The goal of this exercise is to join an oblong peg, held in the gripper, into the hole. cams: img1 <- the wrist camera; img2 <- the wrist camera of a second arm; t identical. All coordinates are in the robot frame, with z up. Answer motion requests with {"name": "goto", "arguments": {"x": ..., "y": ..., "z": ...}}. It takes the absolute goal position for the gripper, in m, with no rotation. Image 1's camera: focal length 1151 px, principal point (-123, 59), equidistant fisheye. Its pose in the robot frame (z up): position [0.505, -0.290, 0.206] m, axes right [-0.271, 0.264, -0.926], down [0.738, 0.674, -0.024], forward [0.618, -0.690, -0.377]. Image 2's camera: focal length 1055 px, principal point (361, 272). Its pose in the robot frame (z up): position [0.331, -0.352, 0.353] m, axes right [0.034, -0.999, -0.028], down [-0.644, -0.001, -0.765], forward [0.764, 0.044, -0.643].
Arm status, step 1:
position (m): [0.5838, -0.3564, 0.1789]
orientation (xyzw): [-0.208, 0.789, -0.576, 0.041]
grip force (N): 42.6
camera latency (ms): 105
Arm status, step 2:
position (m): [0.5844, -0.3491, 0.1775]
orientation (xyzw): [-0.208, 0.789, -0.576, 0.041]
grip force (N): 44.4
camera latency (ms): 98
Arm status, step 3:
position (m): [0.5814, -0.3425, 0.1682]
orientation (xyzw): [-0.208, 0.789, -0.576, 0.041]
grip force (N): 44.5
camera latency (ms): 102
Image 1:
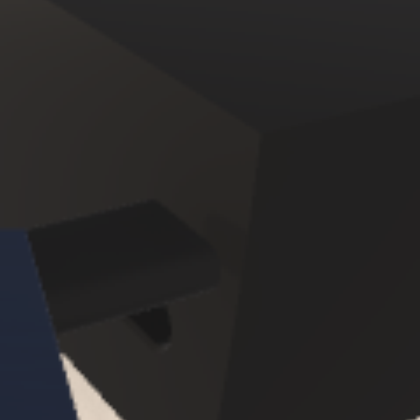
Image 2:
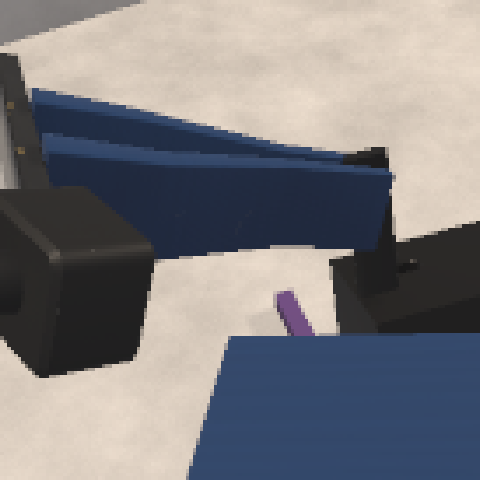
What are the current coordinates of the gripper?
[0.5814, -0.3425, 0.1682]
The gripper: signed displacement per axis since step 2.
[-0.0030, 0.0066, -0.0093]
